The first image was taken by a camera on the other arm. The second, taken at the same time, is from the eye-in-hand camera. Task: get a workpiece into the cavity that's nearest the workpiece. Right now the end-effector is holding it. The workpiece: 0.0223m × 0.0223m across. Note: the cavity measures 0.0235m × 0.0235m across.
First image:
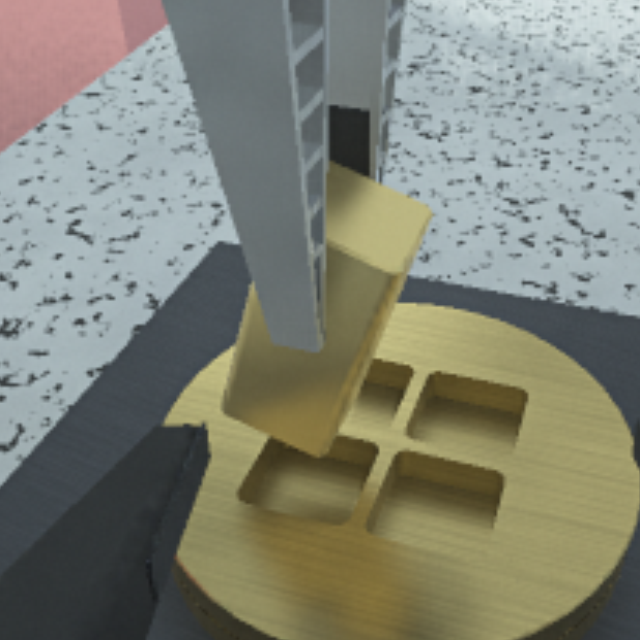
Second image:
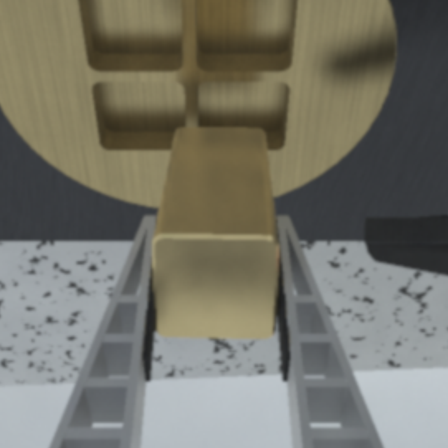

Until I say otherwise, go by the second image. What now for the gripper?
Swing the workpiece's rear end 17.3 deg further from the camera, pivoting on its tip. Shift the workpiece 6.1 mm to the right and 5.3 mm nearer to the camera. Then guide it straight in.

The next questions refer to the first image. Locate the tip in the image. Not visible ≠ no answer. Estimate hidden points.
(291, 400)

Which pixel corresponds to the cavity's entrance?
(310, 471)

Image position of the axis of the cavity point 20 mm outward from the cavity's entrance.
(304, 398)

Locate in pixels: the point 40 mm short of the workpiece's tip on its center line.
(345, 242)

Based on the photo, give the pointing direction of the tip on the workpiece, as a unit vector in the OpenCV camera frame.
[-0.30, 0.67, 0.68]

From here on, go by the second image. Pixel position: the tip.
(219, 167)

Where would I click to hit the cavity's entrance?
(242, 117)

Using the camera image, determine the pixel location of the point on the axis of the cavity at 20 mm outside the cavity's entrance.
(245, 173)

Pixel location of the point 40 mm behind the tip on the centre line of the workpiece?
(216, 266)

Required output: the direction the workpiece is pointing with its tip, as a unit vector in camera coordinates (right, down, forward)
[0.02, -0.32, 0.95]

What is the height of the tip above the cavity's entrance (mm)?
12.6 mm

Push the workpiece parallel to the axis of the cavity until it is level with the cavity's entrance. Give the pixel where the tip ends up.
(219, 133)

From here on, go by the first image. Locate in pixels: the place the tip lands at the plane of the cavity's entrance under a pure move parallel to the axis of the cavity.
(295, 445)
